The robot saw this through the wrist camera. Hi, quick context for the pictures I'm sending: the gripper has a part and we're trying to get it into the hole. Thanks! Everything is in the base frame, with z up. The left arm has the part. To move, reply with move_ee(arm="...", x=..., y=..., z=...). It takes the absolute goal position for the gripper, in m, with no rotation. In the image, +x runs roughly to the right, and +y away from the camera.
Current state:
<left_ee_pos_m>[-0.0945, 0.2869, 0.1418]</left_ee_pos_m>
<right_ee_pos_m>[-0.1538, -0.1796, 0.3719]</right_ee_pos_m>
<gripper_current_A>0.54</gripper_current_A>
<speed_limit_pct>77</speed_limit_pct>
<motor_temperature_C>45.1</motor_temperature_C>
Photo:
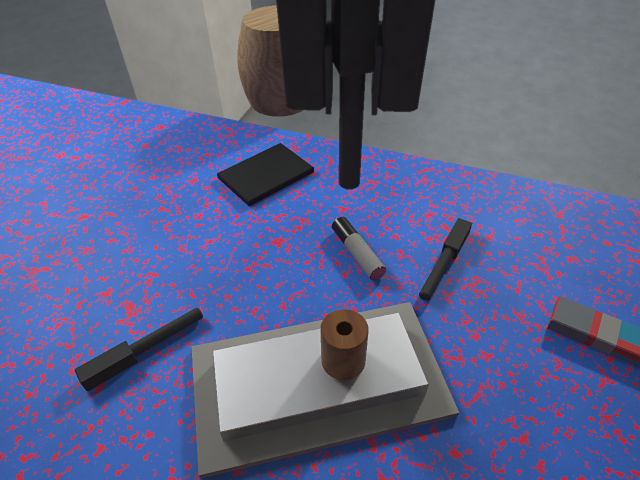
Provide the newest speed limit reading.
77%
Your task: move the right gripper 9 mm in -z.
move_ee(arm="right", x=-0.1538, y=-0.1796, z=0.3629)
